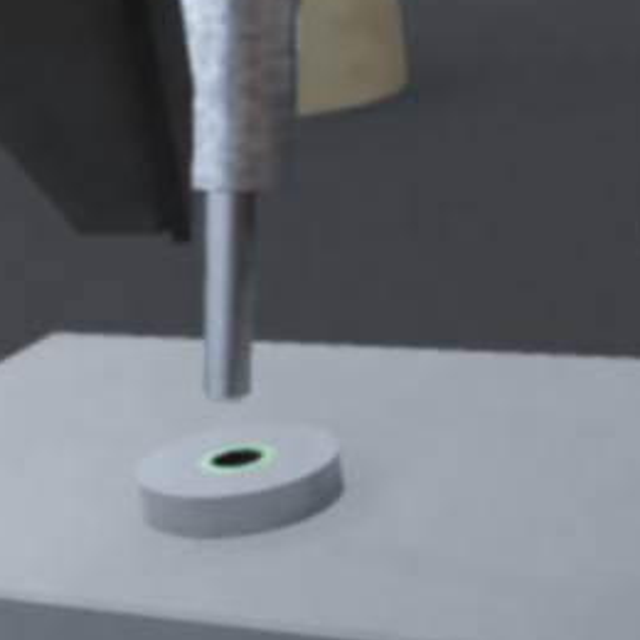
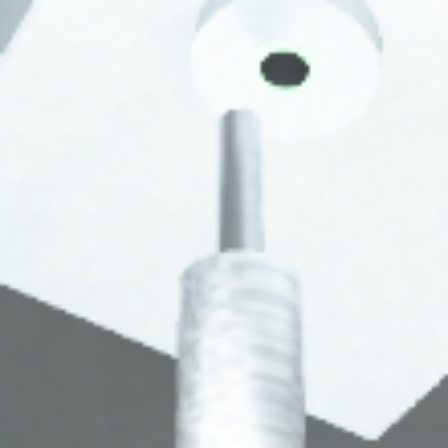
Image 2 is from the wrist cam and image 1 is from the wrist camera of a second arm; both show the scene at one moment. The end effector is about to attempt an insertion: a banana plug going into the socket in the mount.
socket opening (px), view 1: [237, 458]
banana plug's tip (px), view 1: [226, 398]
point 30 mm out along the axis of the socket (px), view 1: [182, 111]
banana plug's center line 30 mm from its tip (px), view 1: [234, 28]
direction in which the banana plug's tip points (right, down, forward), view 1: [-0.03, 0.94, 0.34]
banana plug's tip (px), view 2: [240, 117]
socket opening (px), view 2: [284, 69]
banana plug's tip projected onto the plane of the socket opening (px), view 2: [247, 69]
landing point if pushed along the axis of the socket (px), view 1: [238, 472]

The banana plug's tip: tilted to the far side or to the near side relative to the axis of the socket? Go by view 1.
near side

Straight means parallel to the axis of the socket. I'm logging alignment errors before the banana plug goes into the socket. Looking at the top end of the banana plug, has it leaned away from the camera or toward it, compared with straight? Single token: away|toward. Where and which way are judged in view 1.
away

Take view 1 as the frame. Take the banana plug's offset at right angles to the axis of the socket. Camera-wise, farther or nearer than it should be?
Nearer

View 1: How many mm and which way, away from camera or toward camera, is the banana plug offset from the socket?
3.5 mm toward the camera.
